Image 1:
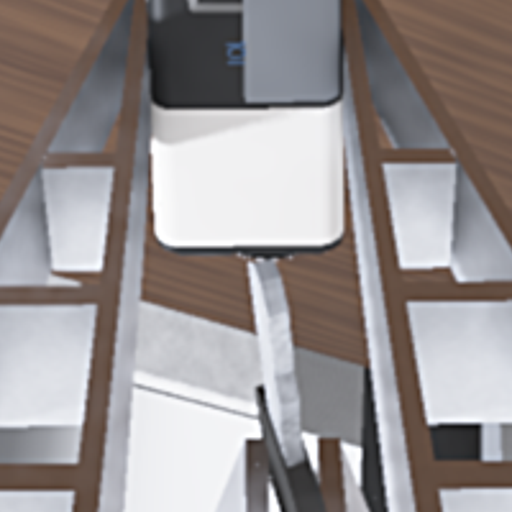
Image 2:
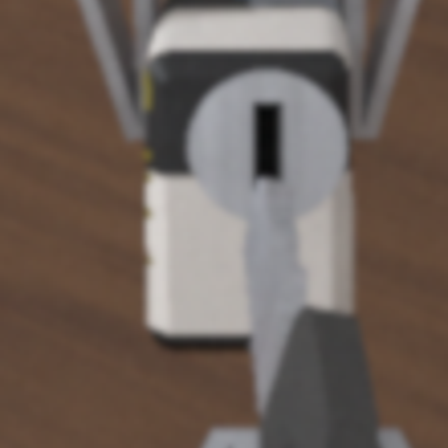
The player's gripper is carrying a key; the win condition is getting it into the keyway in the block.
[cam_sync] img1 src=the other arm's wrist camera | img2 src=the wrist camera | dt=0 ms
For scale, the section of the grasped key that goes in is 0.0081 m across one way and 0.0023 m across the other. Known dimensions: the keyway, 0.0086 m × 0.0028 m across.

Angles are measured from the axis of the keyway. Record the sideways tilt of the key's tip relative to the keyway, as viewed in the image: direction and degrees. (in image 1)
Left, 4°

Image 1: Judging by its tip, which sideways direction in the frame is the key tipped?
Left

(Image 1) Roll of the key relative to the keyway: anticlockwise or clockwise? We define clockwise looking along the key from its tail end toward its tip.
clockwise

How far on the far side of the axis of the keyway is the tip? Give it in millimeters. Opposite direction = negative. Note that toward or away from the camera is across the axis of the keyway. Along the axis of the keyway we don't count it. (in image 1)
1

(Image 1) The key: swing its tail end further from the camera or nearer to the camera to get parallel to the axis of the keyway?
nearer

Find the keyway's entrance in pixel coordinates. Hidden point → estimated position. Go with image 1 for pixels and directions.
(266, 209)

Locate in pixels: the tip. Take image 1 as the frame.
(266, 270)

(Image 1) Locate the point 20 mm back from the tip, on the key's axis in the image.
(282, 394)

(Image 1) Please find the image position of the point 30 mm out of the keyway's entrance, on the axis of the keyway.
(271, 445)

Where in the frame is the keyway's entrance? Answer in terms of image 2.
(267, 147)

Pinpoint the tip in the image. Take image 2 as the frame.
(266, 195)

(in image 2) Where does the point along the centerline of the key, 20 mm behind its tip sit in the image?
(284, 331)

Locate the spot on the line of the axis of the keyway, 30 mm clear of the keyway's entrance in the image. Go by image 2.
(263, 278)

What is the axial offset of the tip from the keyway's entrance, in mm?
9

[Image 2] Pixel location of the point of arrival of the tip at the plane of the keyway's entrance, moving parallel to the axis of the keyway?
(267, 162)

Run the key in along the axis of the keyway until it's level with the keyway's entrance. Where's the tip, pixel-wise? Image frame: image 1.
(265, 200)
